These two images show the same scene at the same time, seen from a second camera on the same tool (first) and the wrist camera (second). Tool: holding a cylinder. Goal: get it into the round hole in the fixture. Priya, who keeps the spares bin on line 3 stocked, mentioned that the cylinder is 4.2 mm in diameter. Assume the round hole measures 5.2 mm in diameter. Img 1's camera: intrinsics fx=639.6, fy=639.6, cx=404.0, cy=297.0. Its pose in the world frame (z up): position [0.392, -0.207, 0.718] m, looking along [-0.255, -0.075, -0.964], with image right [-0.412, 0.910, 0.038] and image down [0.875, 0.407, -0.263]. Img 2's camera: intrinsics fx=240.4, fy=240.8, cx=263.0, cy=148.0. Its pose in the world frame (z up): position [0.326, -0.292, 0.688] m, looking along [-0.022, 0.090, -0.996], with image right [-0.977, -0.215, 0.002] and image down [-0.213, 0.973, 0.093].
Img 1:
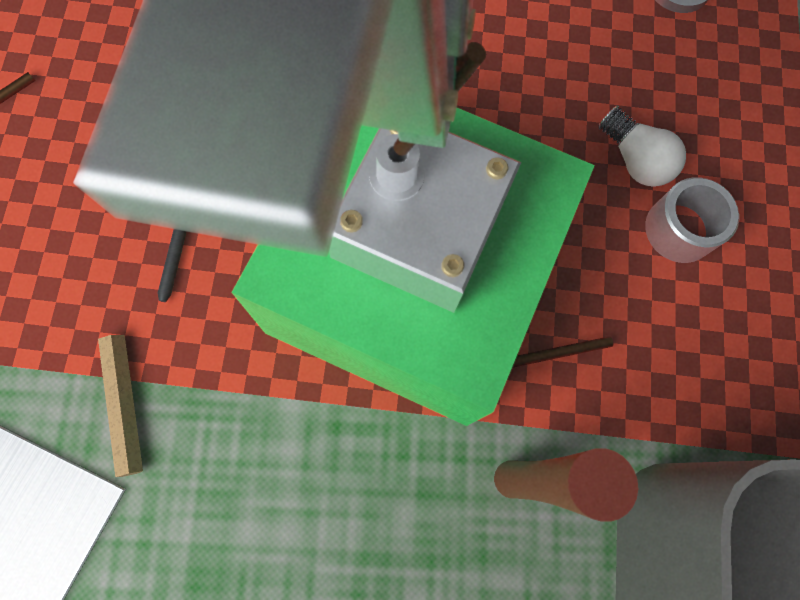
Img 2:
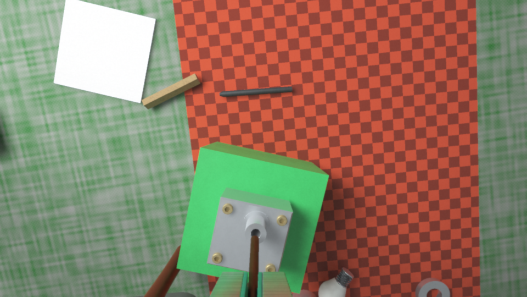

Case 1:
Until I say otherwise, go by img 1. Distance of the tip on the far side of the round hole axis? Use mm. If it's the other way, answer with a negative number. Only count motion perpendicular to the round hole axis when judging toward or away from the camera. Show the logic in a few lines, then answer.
Img 1: tip at (401, 147), round hole at (398, 153)
Img 2: tip at (254, 238), round hole at (255, 233)
Let g be the gap along the axis, d the offset away from img 1's camera, and s the offset to the right in img 1
s ≈ 0.8 mm
In img 1 it looks 1.5 mm out along the axis: 0.47 g + 0.88 d = 1.5
In img 2 it looks 2.4 mm out along the axis: 0.42 g - 0.2 d + 0.88 s = 2.4
Solving: g = 3.9 mm, d = -0.4 mm
So: -0.4
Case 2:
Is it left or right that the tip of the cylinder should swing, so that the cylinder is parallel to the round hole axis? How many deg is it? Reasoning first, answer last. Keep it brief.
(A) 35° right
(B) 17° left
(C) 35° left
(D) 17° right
Tip at (401, 147)
30 mm back along its center line: (447, 88)
If it were straight, that would be at (406, 76)
The difference has a component of 42.1 px right
At about 4.8 px/mm, that's 42.1 / 4.8 = 8.8 mm
Its rear end leans asin(8.8 / 30) = 17° that way, so its tip points left
So: D
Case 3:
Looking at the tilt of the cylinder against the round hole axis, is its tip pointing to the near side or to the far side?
Far side
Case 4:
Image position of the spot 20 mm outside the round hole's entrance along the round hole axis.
(400, 111)
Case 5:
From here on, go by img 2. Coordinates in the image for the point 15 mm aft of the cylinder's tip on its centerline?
(254, 263)
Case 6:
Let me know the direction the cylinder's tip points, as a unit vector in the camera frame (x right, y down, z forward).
[-0.01, -0.38, 0.92]
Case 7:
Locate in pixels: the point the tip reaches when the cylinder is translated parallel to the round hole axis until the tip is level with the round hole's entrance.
(255, 235)
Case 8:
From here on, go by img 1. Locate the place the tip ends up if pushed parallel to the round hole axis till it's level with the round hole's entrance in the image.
(400, 154)
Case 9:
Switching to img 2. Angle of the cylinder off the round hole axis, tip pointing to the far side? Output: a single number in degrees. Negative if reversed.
-17
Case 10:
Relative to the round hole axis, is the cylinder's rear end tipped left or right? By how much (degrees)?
2° right
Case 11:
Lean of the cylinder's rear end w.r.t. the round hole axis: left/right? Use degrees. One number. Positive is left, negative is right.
-2
